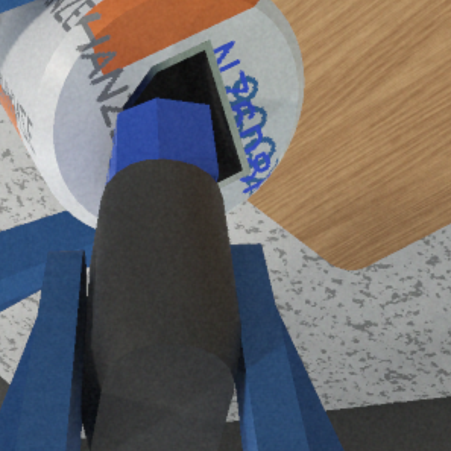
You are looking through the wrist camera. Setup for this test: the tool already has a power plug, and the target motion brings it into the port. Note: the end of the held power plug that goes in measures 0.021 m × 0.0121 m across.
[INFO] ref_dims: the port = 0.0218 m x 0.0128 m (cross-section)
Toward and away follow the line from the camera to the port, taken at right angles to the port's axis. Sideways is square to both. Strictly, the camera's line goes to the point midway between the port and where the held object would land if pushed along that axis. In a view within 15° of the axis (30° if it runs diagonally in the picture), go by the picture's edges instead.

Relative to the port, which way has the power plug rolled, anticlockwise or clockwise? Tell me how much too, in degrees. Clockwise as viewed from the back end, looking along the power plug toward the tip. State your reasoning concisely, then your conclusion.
Across its tip, its midline runs from (109, 157) to (195, 168)
Matched to the port, that would run from (111, 173) to (194, 151)
So it's rolled about 26° clockwise
Final answer: clockwise, 26 degrees

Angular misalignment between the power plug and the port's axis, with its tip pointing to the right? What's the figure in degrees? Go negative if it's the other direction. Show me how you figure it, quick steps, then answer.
Tip at (152, 162)
30 mm back along its center line: (157, 309)
If it were straight, that would be at (246, 278)
The difference has a component of 87.1 px to the left
At about 8.89 px/mm, that's 87.1 / 8.89 = 9.8 mm
Its back end leans asin(9.8 / 30) = 19° that way, so its tip points to the right
Final answer: +19
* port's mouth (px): (186, 130)
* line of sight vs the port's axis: 34 degrees
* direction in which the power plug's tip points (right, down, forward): [-0.05, -0.48, 0.87]
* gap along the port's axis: 4.1 mm
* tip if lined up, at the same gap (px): (197, 142)
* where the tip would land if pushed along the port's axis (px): (142, 150)
